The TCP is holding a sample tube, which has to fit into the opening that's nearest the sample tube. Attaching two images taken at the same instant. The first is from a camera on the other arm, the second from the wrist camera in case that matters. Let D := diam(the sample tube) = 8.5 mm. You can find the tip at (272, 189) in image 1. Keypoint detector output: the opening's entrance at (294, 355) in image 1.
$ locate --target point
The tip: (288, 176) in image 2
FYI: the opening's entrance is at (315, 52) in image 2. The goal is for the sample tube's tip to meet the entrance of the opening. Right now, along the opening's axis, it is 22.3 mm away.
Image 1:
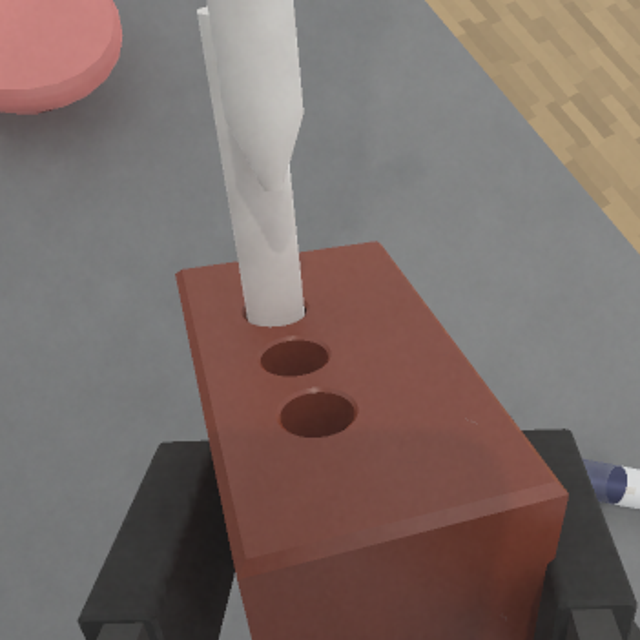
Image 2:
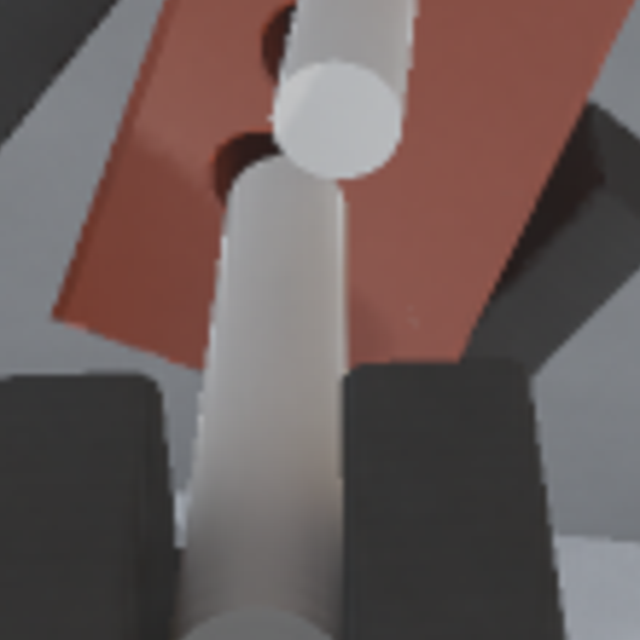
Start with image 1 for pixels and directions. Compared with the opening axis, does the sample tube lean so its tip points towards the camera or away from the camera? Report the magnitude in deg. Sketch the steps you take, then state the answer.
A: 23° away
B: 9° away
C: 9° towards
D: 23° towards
Tip at (272, 189)
10 mm back along its center line: (261, 90)
If it were straight, that would be at (261, 92)
The difference has a component of 3.7 px away from the camera
At about 2.46 px/mm, that's 3.7 / 2.46 = 1.5 mm
Its rear end leans asin(1.5 / 10) = 9° that way, so its tip points towards the camera
So: C
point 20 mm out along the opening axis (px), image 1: (276, 209)
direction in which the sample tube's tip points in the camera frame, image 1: [0.03, 0.85, 0.53]
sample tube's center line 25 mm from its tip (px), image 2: (280, 309)
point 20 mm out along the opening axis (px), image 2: (293, 162)
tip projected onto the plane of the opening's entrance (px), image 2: (313, 52)
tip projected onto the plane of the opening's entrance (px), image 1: (293, 355)
